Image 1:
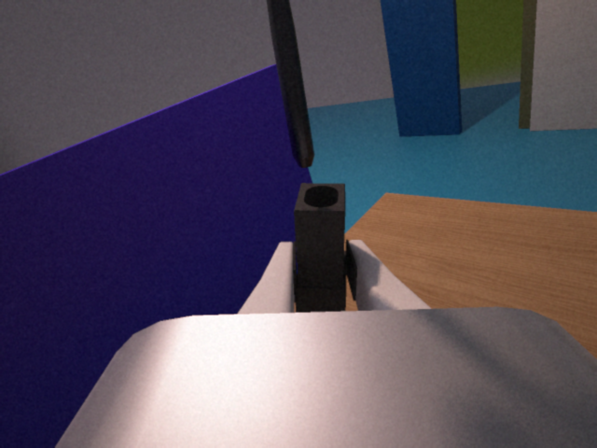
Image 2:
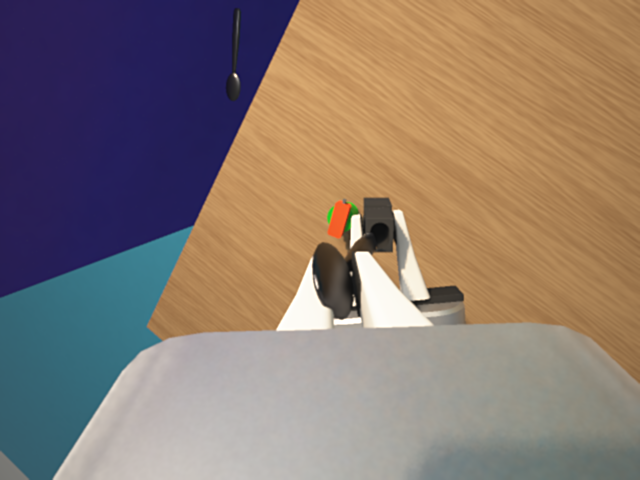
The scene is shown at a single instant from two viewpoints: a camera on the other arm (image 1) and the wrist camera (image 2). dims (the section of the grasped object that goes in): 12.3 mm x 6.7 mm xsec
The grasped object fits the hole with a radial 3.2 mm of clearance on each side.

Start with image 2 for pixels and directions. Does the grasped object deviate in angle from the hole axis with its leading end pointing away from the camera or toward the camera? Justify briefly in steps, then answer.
Leading end at (371,240)
50 mm back along its center line: (359,252)
If it were straight, that would be at (374,269)
The difference has a component of 17.1 px toward the camera
At about 1.82 px/mm, that's 17.1 / 1.82 = 9.4 mm
Its back end leans asin(9.4 / 50) = 11° that way, so its leading end points away from the camera
So: away

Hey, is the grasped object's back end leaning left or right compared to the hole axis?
left

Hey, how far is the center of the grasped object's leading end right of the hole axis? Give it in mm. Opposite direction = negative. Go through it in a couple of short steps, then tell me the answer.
Leading end at (371,240), hole at (379,235)
Gap along the axis ≈ 12.3 mm
Pushed straight in, it lands at (370,235)
Its miss has a component of 8.6 px left
Scale that way ≈ 1.48 px/mm
Offset = 8.6 / 1.48 = 5.8 mm
So: -5.8

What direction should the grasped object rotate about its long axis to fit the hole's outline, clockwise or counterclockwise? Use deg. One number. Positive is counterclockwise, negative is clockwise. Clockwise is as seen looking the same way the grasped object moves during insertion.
-23

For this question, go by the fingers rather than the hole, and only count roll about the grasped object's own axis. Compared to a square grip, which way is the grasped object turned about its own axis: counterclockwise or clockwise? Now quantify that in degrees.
counterclockwise, 21°

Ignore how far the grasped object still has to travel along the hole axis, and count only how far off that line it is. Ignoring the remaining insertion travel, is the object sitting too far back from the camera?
No.
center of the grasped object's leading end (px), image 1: (305,165)
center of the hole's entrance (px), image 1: (321,195)
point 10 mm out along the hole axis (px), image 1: (321,172)
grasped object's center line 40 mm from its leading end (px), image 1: (285,47)
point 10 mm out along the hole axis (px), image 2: (380,240)
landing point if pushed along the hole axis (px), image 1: (306,195)

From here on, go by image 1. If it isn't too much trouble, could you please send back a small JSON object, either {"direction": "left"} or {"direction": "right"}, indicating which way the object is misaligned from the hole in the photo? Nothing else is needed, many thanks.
{"direction": "left"}

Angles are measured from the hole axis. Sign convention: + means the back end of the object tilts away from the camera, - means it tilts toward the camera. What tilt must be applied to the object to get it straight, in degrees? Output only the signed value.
-10
